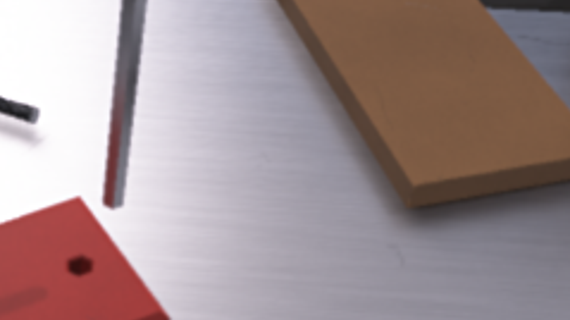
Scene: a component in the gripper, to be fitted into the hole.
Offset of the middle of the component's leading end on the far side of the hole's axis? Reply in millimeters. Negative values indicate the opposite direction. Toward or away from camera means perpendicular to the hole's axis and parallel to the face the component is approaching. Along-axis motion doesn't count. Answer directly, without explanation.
-1

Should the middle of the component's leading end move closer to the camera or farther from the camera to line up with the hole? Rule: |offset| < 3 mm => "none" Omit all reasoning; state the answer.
none

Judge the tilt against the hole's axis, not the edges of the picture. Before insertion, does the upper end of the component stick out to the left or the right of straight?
right

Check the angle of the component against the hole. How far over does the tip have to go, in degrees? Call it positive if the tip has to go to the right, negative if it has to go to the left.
+4°

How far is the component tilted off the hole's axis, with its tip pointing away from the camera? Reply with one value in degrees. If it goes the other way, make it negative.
0

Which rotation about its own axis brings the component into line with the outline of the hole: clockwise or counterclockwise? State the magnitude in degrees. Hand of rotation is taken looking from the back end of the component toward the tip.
Unclear from this view: probably between 29° clockwise and 5° counterclockwise. A closer look or another angle would help.

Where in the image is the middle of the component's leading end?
[112, 202]

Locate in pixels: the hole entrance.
[79, 265]

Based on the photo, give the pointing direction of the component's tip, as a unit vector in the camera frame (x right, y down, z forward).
[-0.05, 0.65, 0.76]

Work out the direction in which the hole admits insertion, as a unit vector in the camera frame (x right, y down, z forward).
[0.02, 0.65, 0.76]

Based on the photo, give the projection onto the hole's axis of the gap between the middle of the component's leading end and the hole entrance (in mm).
13 mm

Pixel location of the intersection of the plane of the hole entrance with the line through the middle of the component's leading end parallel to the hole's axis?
[112, 268]
